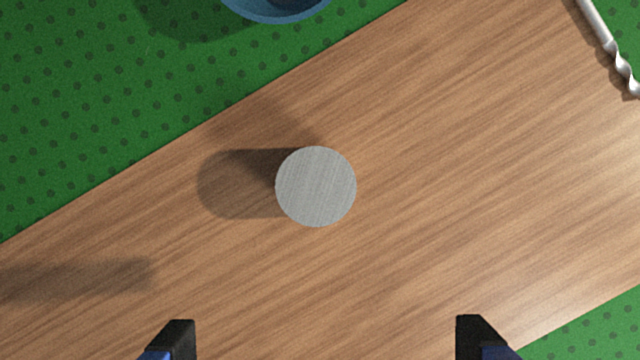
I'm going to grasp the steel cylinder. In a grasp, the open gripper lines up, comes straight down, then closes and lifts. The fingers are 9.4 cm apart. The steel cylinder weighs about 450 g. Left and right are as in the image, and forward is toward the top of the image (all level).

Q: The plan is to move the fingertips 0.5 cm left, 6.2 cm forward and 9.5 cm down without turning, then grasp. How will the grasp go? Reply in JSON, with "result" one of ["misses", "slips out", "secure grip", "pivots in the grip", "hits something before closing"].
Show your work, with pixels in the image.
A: Open fingertips: (240, 166) and (392, 163)
Their height above the table: 1.3 cm
Way in: clear.
The fingers overlap it by 2.4 cm from their tips.
Width at the pads: 4.4 cm
Once gripped, the pads press on it about 5° from head-on.
Weight: about 450 g
Center of mass: (316, 183), 1.1 cm horizontally from the middle of where it's gripped
The pads can hold that.
Answer: {"result": "secure grip"}

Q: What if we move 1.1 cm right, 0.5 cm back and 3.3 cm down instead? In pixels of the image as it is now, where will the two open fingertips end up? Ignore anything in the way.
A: (245, 318) and (451, 314)

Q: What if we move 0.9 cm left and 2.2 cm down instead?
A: (192, 319) and (413, 315)
